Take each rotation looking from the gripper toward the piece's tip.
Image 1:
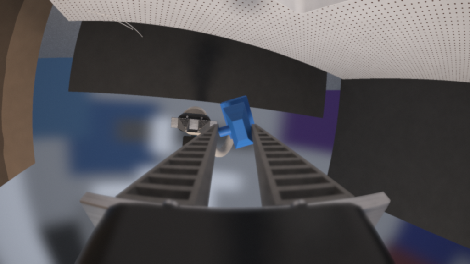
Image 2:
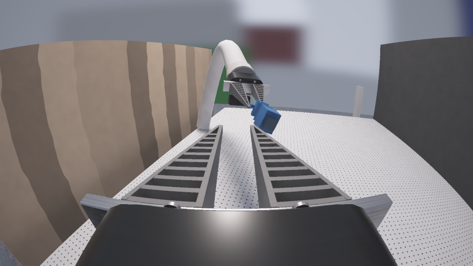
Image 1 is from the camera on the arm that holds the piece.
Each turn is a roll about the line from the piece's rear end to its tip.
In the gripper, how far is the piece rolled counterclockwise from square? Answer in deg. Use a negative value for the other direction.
16
